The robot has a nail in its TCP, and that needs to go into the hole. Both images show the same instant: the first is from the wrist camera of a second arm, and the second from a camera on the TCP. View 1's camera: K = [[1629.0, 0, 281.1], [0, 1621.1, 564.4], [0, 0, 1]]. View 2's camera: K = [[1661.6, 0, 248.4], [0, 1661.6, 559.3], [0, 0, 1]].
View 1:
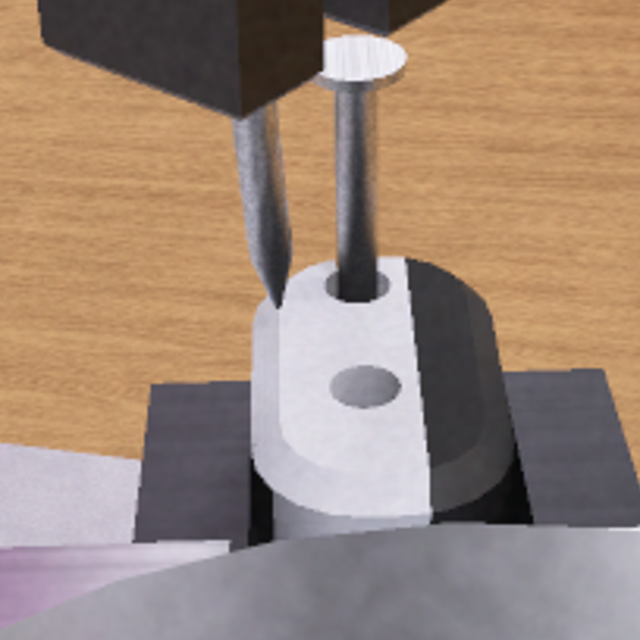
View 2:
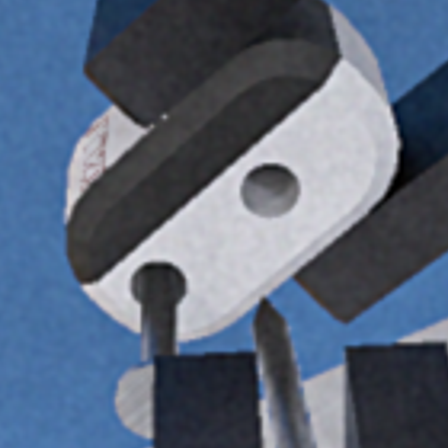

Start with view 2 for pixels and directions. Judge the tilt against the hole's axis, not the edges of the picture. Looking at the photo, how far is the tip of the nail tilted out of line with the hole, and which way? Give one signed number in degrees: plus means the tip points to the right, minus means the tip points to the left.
-3°
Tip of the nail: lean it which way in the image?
Right
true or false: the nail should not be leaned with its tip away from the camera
false
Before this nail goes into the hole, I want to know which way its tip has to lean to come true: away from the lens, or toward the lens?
Away from the lens
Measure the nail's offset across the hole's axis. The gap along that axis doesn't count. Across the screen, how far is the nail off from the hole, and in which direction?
2 mm to the left
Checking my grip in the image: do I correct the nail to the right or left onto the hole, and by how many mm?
Right, 2 mm
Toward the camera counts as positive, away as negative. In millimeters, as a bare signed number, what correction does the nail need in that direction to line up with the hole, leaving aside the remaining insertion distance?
10
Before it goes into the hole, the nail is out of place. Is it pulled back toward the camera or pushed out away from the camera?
Pushed out
